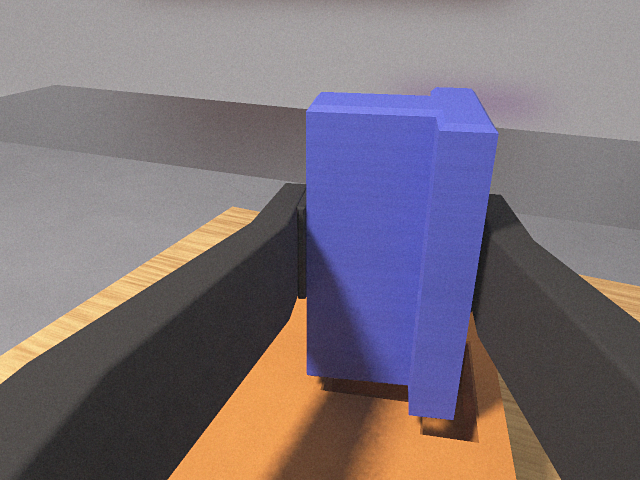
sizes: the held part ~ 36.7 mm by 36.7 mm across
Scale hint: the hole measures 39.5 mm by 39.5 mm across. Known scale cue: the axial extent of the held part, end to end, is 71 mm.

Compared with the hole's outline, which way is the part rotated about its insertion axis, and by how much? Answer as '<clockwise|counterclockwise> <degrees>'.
counterclockwise 2
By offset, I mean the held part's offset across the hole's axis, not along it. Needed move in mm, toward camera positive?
-1.6 mm
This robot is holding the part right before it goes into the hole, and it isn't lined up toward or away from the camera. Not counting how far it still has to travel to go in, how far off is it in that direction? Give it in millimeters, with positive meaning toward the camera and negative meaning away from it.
+1.6 mm
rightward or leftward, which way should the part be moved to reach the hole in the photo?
rightward
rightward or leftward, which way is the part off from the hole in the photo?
leftward
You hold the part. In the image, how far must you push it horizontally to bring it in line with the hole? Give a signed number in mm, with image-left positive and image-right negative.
-5.9 mm
